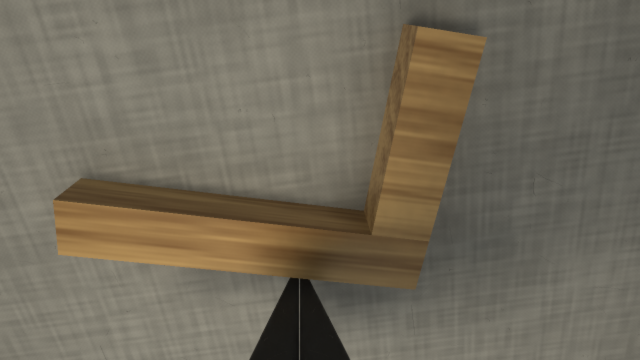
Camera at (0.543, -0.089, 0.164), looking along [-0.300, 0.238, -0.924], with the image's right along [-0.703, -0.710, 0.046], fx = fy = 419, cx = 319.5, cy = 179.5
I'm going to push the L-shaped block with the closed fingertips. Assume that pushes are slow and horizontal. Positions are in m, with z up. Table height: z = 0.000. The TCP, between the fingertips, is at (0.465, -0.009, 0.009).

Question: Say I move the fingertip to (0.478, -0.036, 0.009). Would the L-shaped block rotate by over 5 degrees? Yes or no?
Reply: Yes
